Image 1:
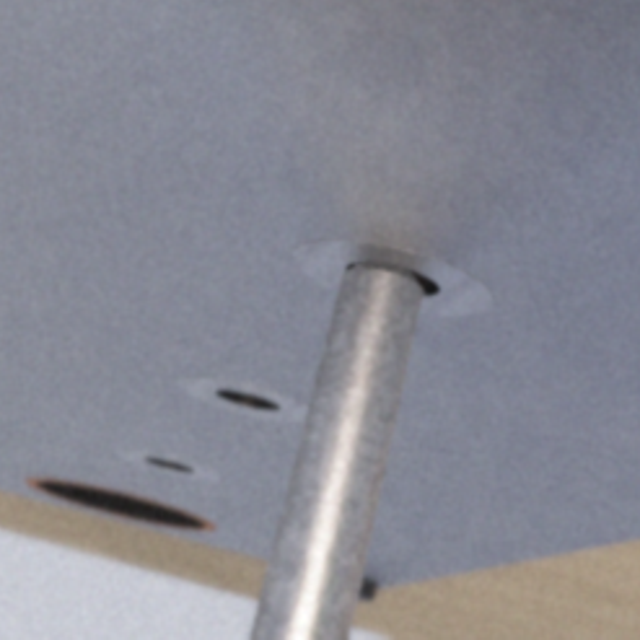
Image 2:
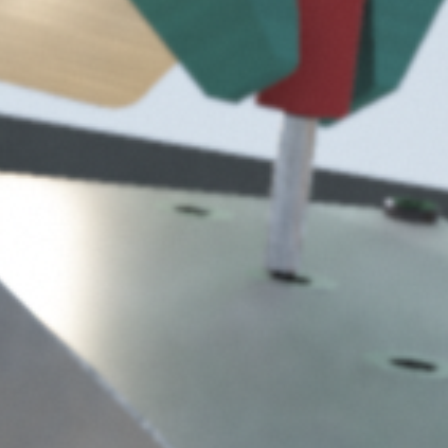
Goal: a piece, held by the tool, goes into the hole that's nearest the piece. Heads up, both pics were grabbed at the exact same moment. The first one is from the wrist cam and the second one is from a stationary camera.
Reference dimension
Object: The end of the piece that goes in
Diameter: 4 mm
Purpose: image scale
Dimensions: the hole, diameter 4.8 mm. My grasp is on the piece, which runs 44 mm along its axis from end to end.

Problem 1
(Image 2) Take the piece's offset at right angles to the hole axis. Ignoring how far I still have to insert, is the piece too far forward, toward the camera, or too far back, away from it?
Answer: It's too far back.
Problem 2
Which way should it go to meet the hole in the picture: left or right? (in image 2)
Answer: Right
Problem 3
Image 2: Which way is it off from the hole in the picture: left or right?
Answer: Left
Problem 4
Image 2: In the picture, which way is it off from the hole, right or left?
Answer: left
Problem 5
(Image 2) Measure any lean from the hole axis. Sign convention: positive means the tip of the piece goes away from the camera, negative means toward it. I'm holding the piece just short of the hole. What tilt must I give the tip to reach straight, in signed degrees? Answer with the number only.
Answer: 2
